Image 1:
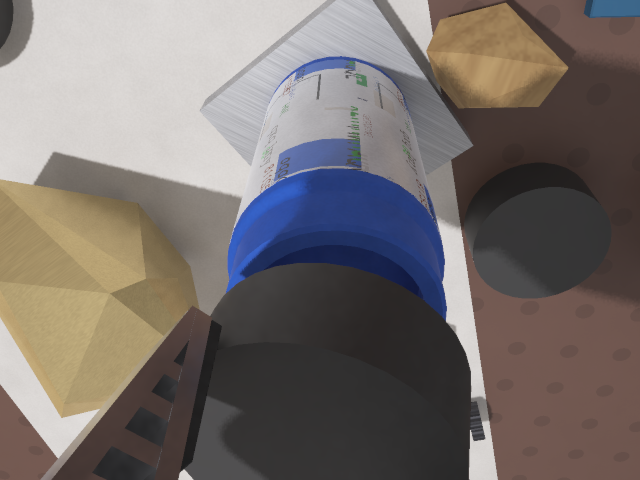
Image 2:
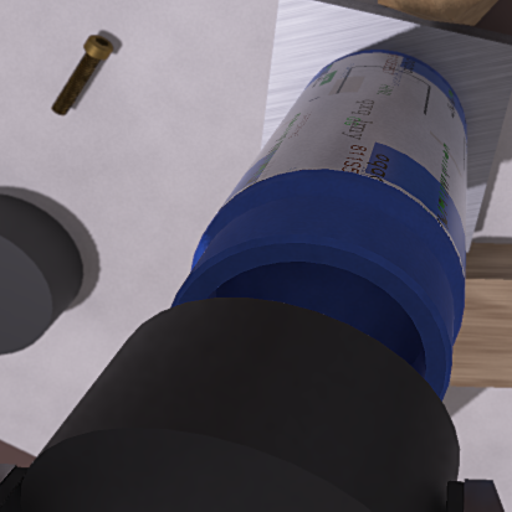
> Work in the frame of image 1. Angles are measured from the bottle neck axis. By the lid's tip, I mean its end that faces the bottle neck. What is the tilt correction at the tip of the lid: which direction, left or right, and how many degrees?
Left, 11°
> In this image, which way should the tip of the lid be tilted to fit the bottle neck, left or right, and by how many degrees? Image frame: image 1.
Left, 11 degrees
